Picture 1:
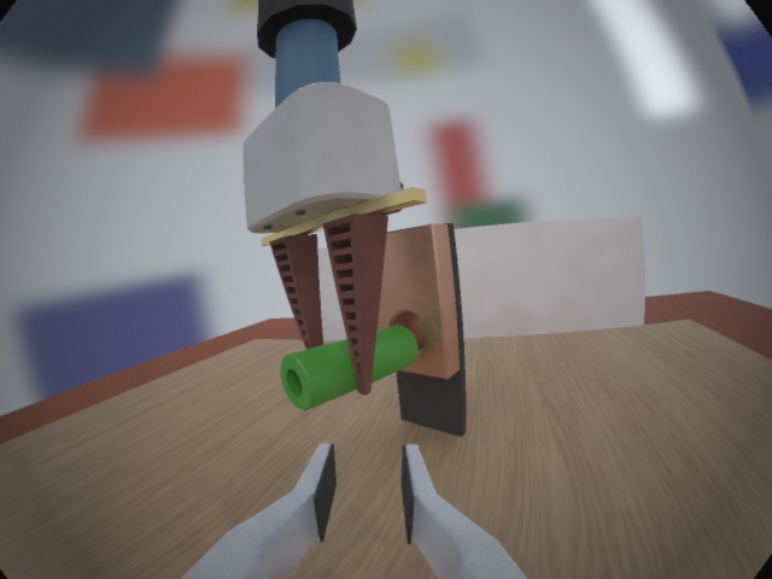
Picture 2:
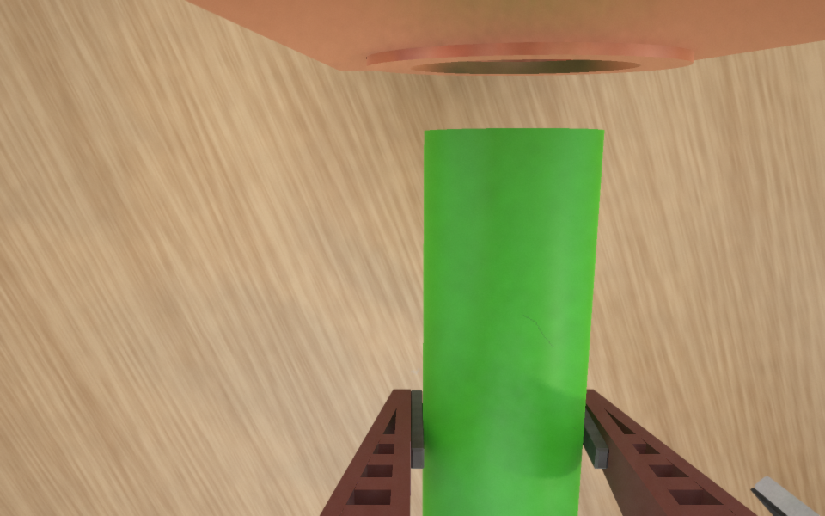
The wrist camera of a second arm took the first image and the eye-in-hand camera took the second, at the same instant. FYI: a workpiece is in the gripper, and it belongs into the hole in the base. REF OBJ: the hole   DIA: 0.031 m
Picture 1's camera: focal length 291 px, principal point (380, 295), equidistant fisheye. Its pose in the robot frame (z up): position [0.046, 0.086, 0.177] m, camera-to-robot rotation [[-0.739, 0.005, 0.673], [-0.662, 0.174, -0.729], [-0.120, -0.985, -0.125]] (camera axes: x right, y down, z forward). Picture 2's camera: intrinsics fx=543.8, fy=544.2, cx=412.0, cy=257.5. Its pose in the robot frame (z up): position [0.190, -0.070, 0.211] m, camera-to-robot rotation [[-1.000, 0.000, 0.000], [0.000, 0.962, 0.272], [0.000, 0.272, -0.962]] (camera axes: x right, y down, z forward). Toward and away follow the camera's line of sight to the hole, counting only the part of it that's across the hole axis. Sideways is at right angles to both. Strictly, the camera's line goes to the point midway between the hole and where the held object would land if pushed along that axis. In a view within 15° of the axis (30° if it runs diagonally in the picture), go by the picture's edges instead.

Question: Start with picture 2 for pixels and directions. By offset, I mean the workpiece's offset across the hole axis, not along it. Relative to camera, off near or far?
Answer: Far
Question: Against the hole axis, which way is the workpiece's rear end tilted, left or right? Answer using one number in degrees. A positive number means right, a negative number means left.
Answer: 1
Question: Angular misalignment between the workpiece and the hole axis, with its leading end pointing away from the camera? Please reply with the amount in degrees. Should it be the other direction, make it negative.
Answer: 4
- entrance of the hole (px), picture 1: (407, 333)
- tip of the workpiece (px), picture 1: (400, 346)
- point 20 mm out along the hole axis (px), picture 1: (389, 341)
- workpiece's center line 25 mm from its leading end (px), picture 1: (376, 355)
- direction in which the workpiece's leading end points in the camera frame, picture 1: [0.67, -0.10, 0.74]
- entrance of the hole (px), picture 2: (521, 68)
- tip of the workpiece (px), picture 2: (511, 130)
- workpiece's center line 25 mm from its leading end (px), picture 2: (506, 271)
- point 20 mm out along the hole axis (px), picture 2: (514, 195)
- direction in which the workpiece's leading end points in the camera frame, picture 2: [0.00, -0.98, -0.20]
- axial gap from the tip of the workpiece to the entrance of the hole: 10 mm
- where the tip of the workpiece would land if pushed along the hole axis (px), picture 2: (514, 70)
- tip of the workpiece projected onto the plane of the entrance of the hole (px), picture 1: (408, 342)
